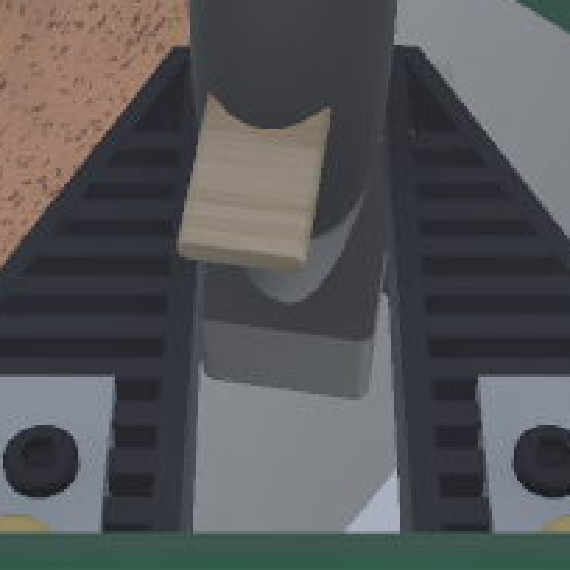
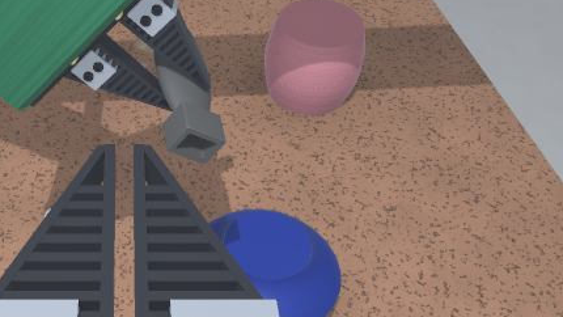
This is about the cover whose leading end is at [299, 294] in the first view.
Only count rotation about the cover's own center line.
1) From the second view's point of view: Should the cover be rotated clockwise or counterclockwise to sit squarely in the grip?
Clockwise
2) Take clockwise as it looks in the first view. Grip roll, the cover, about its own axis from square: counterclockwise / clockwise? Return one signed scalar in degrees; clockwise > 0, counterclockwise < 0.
+8.7
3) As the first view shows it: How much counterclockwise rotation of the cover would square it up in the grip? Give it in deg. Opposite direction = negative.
+8.7
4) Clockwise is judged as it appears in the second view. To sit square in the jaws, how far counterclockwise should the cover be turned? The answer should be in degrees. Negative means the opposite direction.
-8.7
